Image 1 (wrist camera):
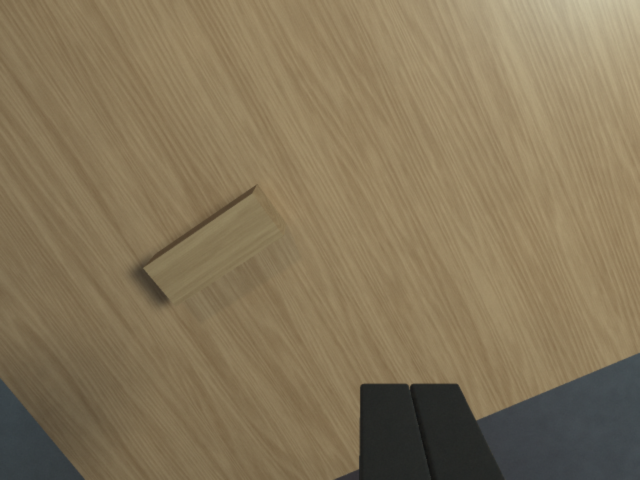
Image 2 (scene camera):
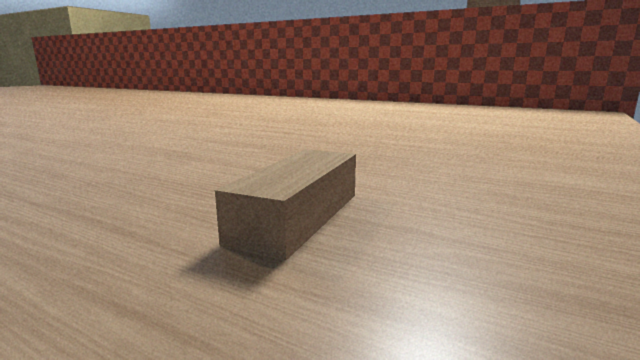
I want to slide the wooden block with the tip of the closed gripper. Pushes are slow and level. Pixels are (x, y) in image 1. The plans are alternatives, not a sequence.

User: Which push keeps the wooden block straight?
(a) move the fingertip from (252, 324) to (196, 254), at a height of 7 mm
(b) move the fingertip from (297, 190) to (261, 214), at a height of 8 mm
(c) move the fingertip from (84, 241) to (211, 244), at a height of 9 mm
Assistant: (b)

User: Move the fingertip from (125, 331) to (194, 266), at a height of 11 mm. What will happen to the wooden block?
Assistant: It slides along with almost no turn.

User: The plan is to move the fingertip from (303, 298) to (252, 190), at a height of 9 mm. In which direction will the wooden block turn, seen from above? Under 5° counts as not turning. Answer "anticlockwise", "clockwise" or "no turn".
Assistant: anticlockwise

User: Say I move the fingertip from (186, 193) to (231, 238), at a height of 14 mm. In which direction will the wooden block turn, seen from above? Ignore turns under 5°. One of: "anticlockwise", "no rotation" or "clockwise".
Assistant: clockwise

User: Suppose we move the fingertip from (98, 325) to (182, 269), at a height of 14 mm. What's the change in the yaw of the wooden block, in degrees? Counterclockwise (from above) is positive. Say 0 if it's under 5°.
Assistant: 0

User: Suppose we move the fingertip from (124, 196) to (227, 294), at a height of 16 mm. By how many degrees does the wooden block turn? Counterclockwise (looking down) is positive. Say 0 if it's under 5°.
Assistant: 64

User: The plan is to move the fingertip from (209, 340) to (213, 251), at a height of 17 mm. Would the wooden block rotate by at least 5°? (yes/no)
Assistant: yes

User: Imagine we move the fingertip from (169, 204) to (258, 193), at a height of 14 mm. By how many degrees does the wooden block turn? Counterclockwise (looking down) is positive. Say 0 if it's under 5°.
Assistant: -16

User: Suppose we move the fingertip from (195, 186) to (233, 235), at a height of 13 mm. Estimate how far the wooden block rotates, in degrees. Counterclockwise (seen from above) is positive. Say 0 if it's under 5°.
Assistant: -35

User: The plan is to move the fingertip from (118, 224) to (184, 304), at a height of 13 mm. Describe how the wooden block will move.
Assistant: It slides, and turns counterclockwise by about 45° (seen from above).
